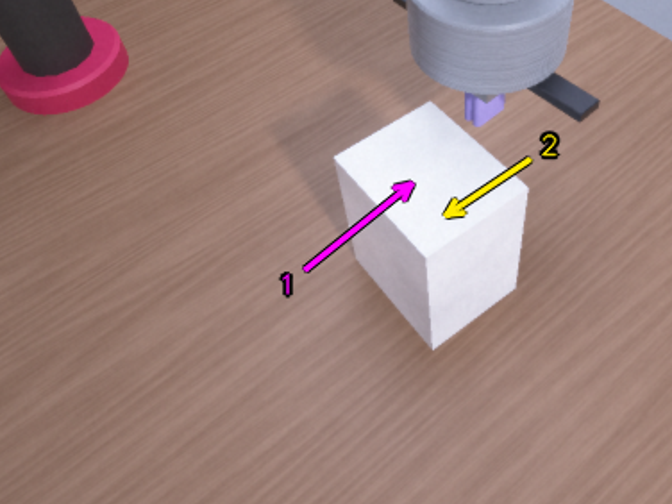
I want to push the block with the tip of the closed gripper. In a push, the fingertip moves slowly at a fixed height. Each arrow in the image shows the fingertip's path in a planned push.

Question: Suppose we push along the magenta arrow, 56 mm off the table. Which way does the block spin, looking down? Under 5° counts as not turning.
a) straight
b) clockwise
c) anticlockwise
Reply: b

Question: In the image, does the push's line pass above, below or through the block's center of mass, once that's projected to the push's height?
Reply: Above it

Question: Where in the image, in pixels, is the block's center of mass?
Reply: [431, 227]

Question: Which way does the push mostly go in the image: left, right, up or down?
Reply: right

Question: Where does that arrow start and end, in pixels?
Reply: From [306, 269] to [410, 184]
